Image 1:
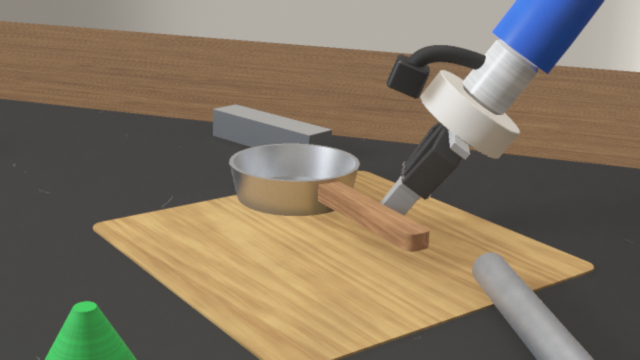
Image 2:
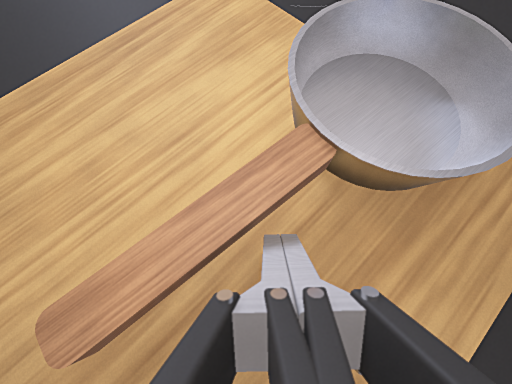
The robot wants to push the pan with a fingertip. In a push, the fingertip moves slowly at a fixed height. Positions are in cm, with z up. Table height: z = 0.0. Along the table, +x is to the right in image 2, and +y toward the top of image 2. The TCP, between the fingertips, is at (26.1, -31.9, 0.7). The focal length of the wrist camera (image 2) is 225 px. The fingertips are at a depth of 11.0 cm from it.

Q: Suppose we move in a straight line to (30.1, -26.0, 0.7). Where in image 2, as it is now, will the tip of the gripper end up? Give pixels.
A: (346, 148)

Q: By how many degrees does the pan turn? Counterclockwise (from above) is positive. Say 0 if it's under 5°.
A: 0

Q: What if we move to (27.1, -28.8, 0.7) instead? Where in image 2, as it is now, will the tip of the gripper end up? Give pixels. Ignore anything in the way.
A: (296, 193)

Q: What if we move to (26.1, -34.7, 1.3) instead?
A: (283, 320)

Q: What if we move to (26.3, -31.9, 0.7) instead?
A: (283, 253)
